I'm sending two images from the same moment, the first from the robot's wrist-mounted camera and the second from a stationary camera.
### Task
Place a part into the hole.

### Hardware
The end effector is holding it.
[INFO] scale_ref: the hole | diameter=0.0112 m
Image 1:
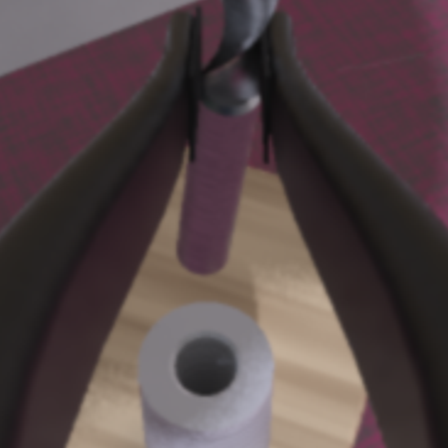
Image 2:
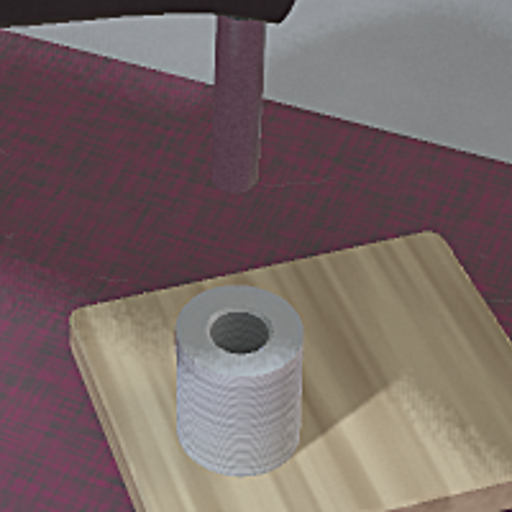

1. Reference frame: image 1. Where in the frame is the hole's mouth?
(205, 364)
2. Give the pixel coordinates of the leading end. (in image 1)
(202, 252)
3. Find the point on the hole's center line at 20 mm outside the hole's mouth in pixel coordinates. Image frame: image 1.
(204, 305)
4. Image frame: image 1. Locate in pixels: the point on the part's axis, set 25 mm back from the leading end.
(217, 163)
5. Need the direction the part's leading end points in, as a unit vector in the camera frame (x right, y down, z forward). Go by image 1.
[-0.09, 0.70, 0.71]
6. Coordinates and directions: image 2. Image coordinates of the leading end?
(234, 178)
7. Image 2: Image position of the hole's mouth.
(239, 329)
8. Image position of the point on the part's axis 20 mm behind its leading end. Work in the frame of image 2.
(237, 99)
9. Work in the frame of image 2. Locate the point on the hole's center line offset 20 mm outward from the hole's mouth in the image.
(240, 251)
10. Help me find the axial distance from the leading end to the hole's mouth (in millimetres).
39
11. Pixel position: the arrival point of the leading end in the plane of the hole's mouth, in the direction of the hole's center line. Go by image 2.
(232, 334)
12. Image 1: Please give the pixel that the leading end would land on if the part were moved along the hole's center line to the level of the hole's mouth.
(205, 373)
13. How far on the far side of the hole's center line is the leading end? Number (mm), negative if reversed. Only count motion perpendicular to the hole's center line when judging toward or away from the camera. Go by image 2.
-1
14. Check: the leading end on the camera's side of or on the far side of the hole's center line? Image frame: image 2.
Camera's side
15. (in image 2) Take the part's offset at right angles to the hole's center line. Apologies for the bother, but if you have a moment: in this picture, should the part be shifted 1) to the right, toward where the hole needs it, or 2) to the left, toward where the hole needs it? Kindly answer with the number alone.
1
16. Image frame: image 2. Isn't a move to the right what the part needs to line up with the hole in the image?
Yes
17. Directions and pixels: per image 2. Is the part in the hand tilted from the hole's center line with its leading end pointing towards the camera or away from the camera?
Away
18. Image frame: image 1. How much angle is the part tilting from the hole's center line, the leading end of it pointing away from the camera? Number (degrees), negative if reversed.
3
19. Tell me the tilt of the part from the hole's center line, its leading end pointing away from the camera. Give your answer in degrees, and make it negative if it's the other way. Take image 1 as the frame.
3
